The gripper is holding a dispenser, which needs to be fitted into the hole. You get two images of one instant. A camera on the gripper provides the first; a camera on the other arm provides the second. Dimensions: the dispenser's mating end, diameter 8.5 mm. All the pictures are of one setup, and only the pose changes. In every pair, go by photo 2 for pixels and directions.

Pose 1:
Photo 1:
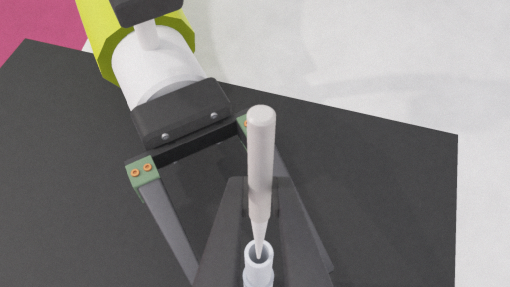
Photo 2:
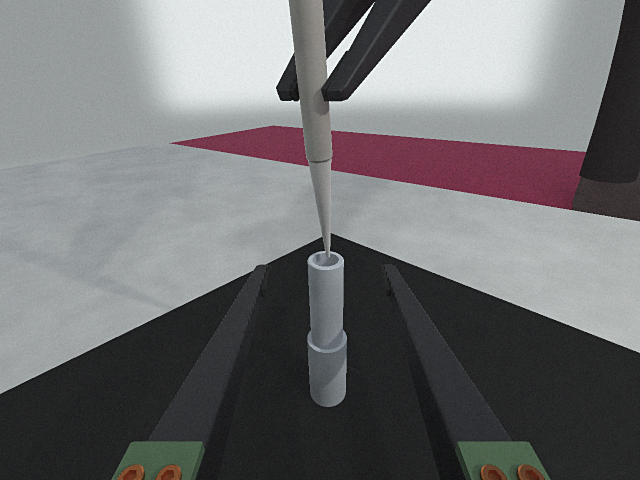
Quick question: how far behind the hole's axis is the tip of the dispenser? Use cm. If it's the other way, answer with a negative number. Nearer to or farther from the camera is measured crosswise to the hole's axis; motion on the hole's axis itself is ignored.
0.2
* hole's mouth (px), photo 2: (325, 259)

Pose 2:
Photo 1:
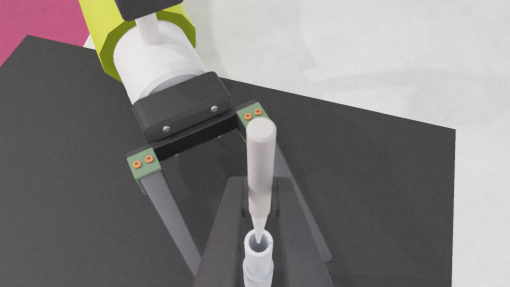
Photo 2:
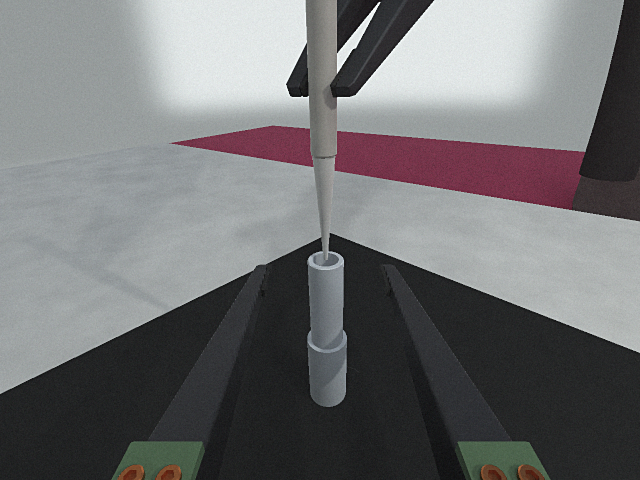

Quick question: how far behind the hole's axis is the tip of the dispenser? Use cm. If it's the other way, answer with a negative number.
0.0
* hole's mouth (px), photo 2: (325, 259)
